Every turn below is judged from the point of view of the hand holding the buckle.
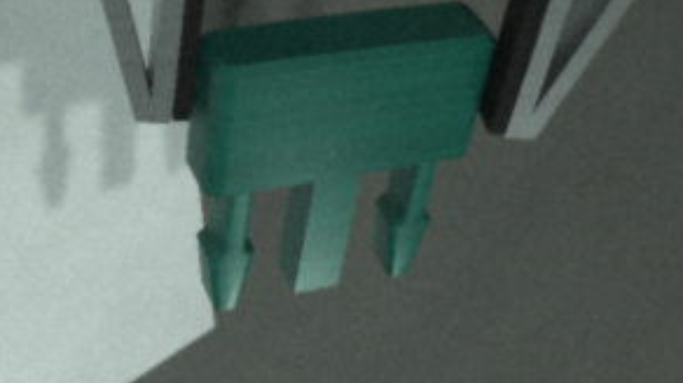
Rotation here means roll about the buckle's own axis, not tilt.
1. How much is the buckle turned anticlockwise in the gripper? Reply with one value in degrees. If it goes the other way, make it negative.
+14

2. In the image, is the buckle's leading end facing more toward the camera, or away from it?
Away
